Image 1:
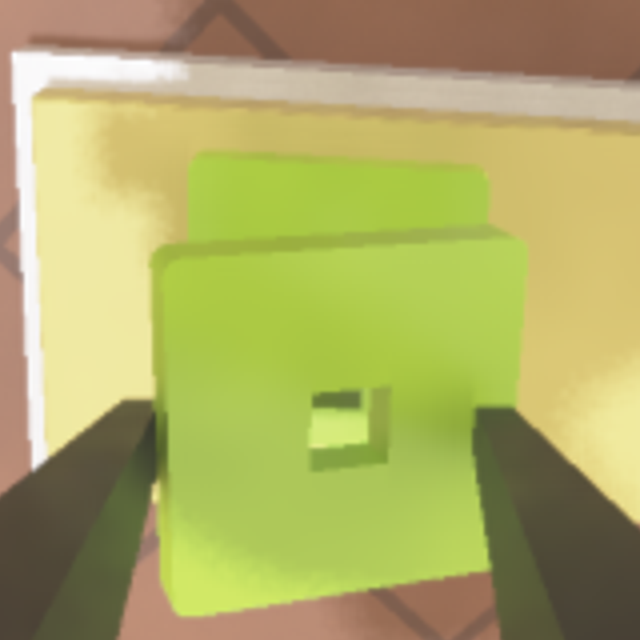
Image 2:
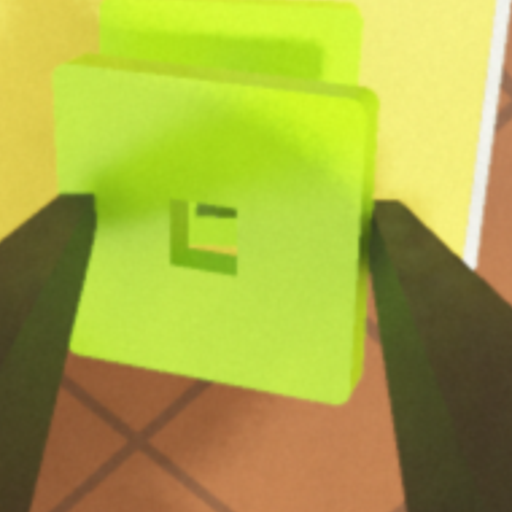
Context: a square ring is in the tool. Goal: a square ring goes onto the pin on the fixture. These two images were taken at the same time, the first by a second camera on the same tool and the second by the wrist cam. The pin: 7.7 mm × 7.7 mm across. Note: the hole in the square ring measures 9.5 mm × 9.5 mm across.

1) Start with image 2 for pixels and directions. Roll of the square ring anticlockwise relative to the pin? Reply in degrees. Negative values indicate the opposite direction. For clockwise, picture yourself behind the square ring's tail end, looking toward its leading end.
2
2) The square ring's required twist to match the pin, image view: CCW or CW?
CW
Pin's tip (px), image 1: (332, 379)
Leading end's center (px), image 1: (331, 409)
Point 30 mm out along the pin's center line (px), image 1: (329, 475)
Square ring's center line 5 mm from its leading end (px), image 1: (345, 424)
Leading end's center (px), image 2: (221, 220)
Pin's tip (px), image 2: (223, 192)
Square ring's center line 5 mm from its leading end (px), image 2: (207, 233)
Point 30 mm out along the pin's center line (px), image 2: (217, 281)
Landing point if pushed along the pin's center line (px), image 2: (223, 192)
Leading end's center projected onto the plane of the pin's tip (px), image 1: (332, 379)
